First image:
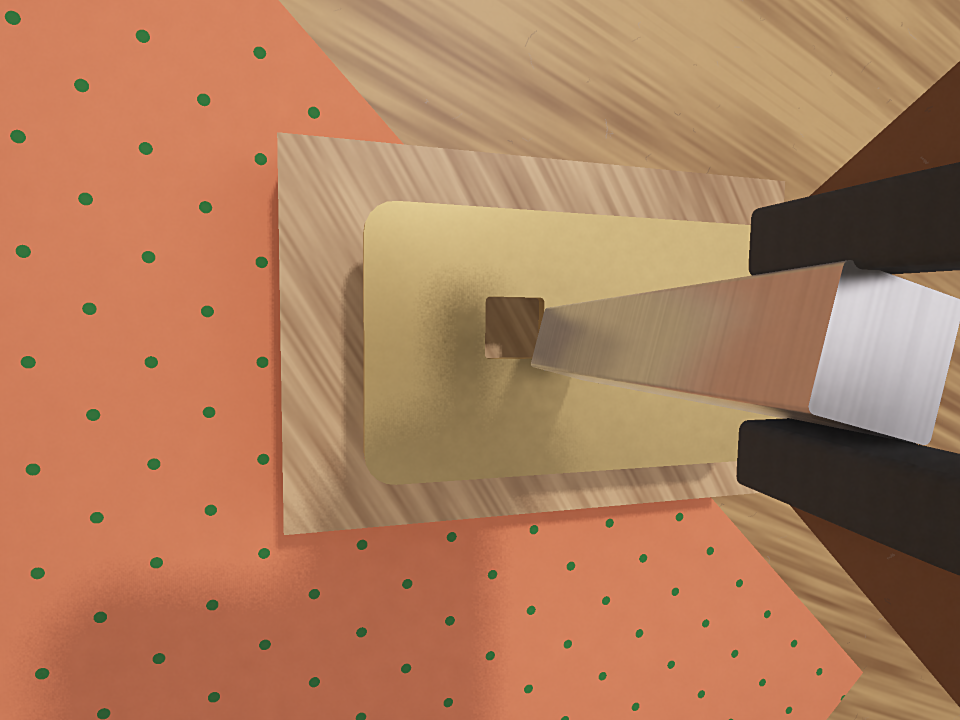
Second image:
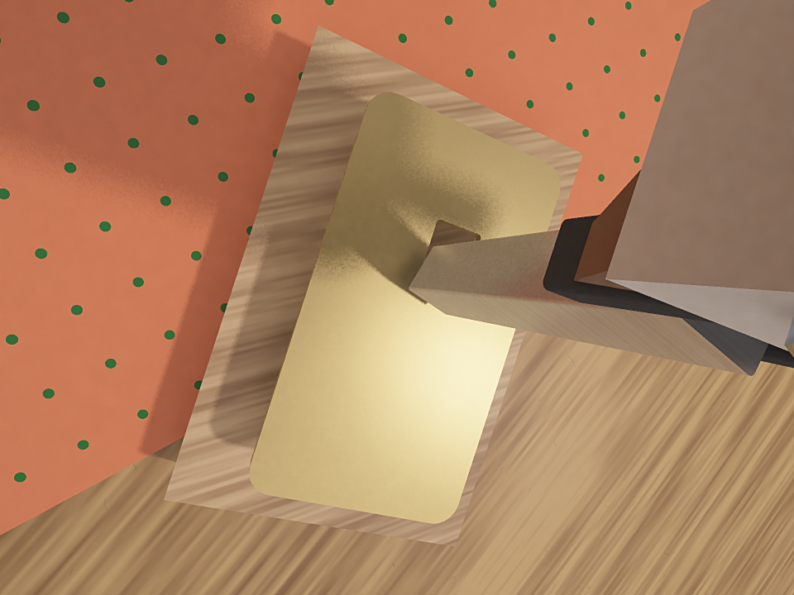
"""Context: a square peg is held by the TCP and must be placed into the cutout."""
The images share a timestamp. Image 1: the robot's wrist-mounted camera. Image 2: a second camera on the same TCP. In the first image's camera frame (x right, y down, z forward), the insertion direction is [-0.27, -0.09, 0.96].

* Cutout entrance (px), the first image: (514, 328)
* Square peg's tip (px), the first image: (565, 344)
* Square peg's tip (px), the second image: (440, 280)
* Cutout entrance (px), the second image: (452, 251)
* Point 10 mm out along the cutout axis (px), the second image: (468, 250)
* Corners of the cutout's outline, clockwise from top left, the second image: (437, 218), (481, 235), (466, 282), (422, 267)
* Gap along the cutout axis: 6.6 mm
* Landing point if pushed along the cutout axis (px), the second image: (431, 279)
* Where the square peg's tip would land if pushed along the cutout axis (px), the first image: (552, 342)
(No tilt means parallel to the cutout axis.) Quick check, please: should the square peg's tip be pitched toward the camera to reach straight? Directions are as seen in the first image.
Yes
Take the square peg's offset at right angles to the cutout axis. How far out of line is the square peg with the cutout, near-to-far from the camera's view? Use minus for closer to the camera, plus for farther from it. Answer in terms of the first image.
+9.1 mm
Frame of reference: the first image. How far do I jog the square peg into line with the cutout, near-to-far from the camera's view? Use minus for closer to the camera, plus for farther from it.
-9.1 mm
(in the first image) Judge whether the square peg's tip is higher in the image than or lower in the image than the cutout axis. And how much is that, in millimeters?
Lower, 2.1 mm
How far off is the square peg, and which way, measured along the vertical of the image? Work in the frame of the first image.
2.1 mm toward the bottom
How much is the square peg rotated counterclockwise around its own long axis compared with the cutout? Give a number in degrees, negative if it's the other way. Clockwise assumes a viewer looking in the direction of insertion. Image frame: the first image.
-14.6
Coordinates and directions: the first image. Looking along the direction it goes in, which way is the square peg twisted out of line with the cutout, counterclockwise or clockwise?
It's twisted 14.6° clockwise out of line.
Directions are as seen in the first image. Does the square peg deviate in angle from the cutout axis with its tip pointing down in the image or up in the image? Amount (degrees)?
Down, 2.4 deg
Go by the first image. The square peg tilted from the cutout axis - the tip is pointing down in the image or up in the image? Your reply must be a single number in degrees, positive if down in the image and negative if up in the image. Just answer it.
2.4
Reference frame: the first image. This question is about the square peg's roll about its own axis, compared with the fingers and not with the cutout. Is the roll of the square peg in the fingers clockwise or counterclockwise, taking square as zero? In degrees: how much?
Clockwise, 14.5 deg
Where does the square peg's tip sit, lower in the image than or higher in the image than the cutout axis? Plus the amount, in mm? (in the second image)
Lower, 7.6 mm
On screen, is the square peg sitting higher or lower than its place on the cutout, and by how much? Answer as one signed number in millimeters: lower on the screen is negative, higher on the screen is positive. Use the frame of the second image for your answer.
-7.6 mm
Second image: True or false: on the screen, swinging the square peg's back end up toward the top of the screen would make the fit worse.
True
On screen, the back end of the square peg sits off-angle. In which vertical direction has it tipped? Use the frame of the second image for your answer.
Up
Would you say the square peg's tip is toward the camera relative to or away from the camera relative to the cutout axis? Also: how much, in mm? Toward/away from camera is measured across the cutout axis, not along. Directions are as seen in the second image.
Toward, 5.3 mm
